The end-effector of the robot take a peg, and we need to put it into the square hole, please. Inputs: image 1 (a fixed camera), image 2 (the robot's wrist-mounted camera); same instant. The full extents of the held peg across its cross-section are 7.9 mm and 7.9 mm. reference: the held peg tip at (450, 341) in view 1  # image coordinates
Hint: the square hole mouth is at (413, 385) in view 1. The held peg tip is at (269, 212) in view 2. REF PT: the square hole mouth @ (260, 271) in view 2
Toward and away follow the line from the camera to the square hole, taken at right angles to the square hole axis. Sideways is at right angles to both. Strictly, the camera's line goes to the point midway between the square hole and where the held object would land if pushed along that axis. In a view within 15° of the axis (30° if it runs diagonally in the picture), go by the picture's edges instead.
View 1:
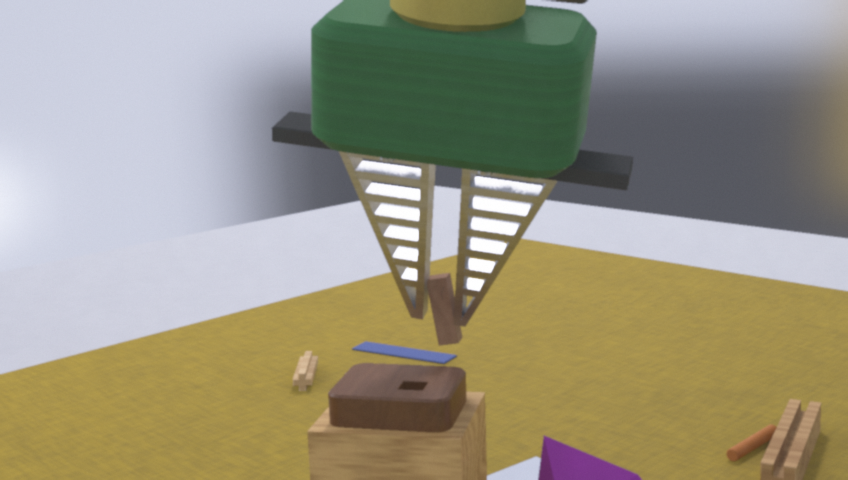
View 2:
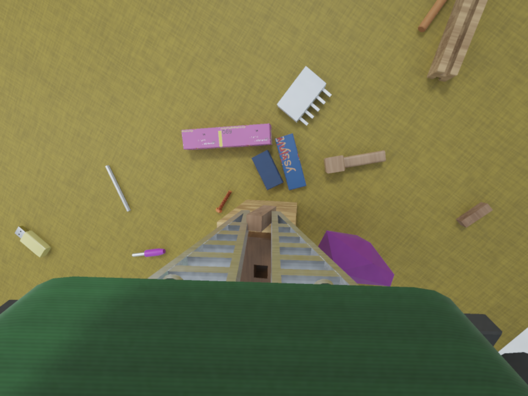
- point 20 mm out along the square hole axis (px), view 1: (410, 330)
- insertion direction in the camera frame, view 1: [0.04, 0.98, 0.21]

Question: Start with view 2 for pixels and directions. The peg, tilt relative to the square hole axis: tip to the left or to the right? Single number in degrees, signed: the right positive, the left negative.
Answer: 9
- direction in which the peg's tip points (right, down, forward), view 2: [0.29, -0.17, 0.94]

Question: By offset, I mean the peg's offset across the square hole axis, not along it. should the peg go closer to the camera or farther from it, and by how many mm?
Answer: farther from the camera, 40.1 mm

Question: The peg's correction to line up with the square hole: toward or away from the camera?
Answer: Away
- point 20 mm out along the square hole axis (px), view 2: (254, 289)
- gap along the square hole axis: 3.5 mm
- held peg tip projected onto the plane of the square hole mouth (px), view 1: (451, 350)
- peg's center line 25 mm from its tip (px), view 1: (438, 279)
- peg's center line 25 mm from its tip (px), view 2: (254, 222)
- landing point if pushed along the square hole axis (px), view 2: (270, 210)
